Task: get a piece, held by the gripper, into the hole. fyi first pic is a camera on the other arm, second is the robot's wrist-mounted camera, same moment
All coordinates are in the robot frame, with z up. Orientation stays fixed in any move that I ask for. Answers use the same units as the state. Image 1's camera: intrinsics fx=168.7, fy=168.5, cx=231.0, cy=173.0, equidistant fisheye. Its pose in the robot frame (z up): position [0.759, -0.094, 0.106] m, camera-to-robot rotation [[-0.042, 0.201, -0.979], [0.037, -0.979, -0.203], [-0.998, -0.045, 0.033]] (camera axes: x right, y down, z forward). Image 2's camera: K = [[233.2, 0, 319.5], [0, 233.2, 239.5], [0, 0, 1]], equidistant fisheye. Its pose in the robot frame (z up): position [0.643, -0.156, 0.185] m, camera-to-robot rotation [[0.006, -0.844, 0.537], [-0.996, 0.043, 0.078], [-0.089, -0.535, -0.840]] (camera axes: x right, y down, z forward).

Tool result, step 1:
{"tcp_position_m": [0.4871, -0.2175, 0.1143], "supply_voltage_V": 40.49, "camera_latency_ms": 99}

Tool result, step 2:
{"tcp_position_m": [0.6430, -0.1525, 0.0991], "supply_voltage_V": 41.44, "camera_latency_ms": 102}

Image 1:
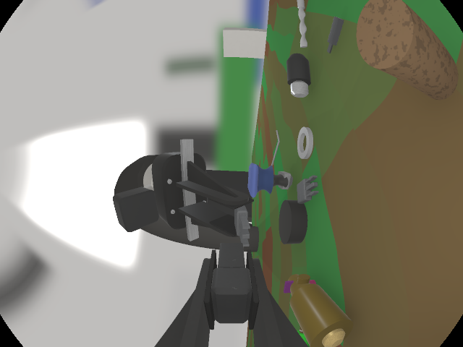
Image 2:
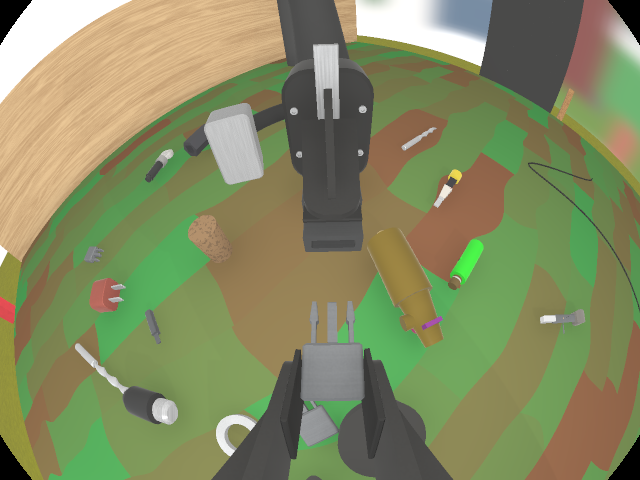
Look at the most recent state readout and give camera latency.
102 ms
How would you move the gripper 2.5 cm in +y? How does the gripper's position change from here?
[0.0000, 0.0250, 0.0000]
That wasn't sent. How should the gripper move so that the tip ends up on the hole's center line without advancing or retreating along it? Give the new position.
[0.6434, -0.1536, 0.1081]
